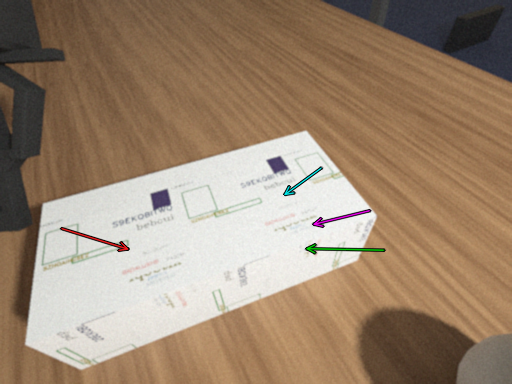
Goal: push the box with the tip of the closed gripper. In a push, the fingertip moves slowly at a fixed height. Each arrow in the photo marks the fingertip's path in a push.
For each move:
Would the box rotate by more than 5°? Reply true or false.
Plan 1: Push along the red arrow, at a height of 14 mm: true
